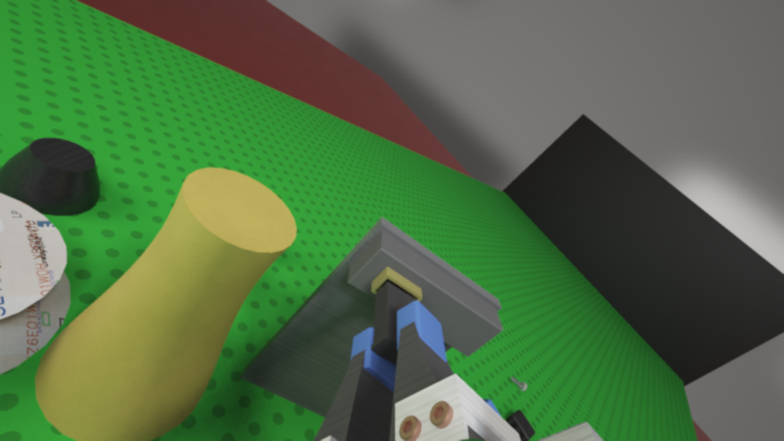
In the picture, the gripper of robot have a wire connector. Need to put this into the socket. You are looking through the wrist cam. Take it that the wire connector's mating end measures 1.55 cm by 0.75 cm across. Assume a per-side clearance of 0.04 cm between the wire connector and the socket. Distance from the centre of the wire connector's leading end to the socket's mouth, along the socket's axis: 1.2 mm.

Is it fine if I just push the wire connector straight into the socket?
Yes. It's lined up and straight, so slide it straight in.
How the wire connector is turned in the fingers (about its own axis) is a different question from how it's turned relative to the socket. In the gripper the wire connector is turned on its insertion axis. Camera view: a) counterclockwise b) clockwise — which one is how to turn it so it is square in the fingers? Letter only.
b
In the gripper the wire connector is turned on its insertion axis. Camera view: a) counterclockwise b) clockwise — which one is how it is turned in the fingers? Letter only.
a
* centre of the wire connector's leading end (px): (396, 296)
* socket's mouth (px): (397, 294)
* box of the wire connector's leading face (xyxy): [375, 281, 417, 311]
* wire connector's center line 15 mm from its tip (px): (397, 323)
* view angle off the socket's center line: 40°
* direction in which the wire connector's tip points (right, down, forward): [0.00, -0.48, 0.88]
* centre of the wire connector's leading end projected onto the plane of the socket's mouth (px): (396, 294)
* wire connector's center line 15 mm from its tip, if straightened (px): (397, 323)
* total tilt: 0°
